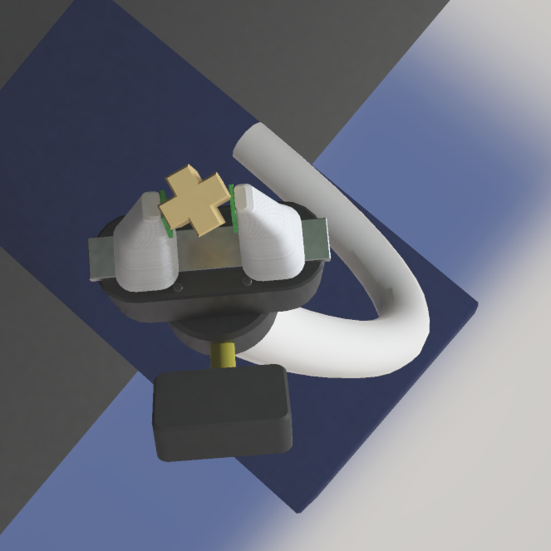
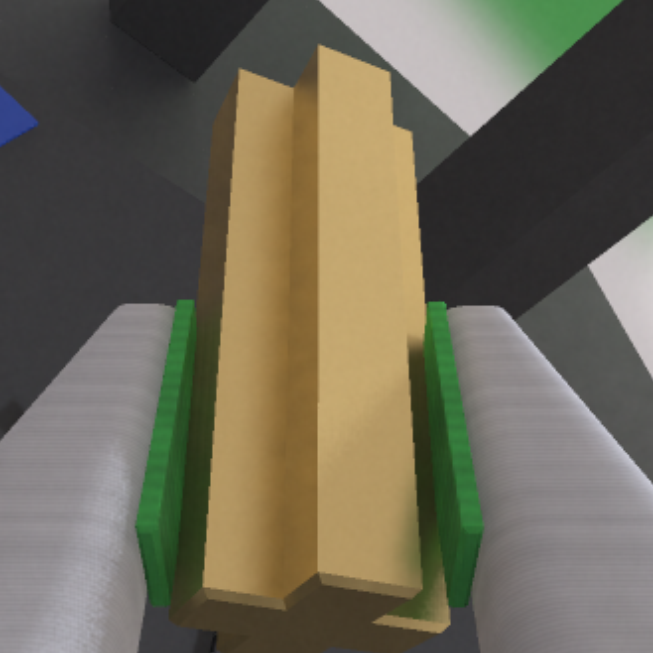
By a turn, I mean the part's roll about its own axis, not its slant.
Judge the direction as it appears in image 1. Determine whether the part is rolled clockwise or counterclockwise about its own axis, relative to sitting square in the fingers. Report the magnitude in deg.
counterclockwise, 24°

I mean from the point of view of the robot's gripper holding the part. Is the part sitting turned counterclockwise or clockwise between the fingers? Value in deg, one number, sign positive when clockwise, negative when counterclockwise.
24

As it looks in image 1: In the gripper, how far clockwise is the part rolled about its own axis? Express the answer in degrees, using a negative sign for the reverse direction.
-24
